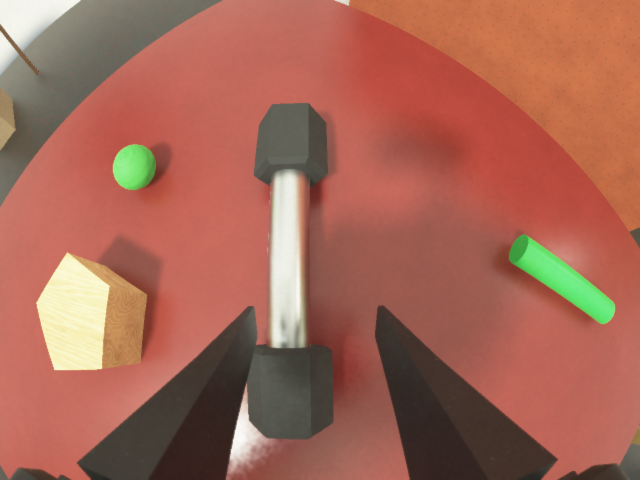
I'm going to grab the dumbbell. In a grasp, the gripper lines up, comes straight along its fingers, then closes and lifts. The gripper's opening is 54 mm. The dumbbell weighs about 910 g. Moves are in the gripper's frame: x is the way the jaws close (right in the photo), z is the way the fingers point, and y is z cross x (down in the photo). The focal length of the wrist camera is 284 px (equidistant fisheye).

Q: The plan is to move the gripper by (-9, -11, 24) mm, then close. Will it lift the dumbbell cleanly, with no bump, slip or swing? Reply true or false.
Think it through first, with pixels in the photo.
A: Open fingertips: (245, 278) and (350, 279)
Their height above the table: 35 mm
Way in: clear.
The fingers overlap it by 2 mm from their tips.
They meet a corner or a slope.
That's too steep for friction to hold.
Answer: false
